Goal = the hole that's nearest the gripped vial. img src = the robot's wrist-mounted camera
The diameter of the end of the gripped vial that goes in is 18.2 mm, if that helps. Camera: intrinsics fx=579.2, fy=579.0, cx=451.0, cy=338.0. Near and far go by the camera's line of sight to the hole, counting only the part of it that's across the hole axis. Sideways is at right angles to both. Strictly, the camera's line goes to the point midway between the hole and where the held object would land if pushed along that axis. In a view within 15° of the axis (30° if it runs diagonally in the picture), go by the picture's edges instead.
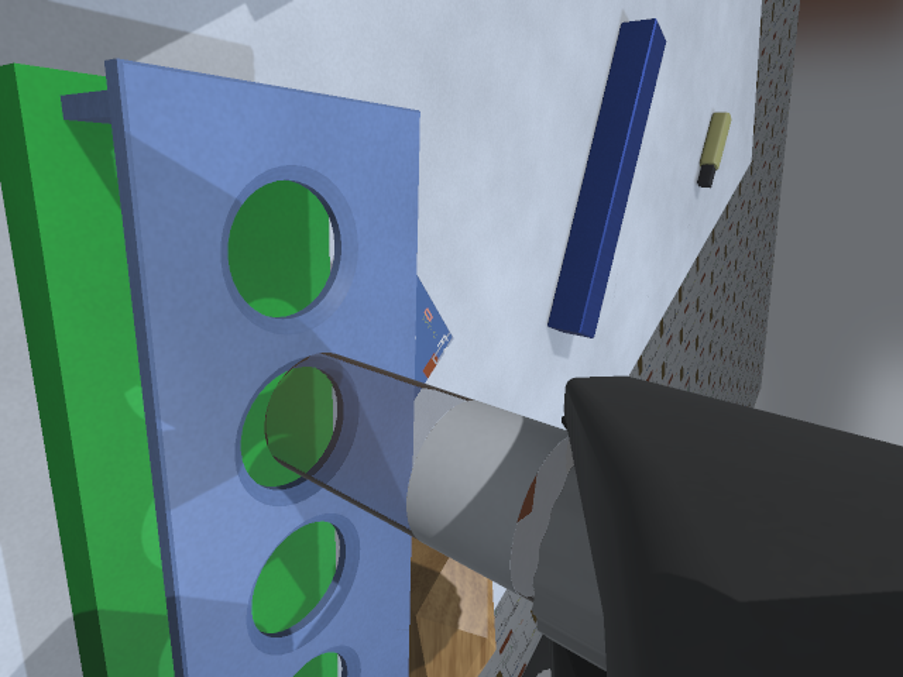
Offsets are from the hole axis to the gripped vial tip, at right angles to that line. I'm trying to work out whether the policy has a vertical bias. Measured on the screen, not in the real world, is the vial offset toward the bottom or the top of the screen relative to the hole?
Top
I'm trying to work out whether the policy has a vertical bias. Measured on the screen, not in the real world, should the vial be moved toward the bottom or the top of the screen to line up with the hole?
Bottom
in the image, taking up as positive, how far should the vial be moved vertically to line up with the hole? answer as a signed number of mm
-3.5 mm
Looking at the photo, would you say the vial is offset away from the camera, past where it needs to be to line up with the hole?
No
